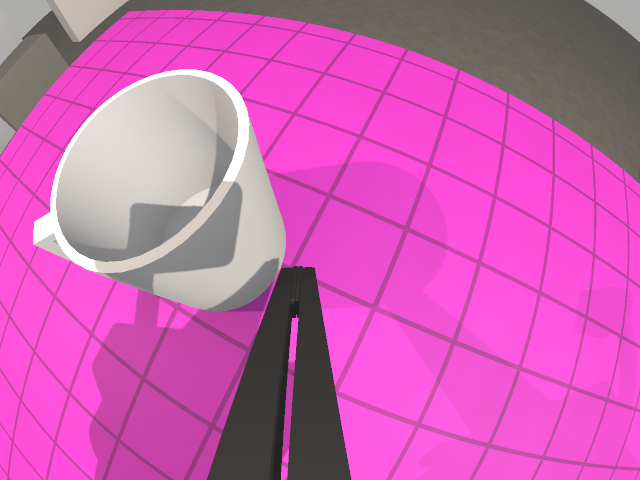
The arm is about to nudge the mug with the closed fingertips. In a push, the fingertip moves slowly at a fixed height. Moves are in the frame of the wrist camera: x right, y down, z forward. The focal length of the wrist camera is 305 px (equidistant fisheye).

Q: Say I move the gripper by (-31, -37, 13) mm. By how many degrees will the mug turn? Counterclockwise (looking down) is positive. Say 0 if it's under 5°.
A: 24

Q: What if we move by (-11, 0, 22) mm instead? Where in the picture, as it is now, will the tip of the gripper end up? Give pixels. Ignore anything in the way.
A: (278, 269)
